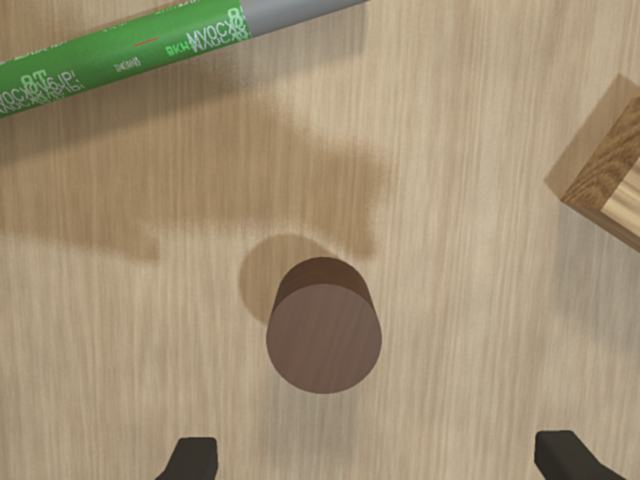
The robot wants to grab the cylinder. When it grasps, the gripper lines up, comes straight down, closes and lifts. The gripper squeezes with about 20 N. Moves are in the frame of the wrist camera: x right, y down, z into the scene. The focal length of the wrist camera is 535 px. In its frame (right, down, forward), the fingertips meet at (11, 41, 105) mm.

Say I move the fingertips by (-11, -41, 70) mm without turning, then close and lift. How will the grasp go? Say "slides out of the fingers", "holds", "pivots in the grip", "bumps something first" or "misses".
misses

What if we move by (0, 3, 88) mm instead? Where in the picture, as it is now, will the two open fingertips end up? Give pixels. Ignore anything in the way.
(264, 364) and (436, 361)
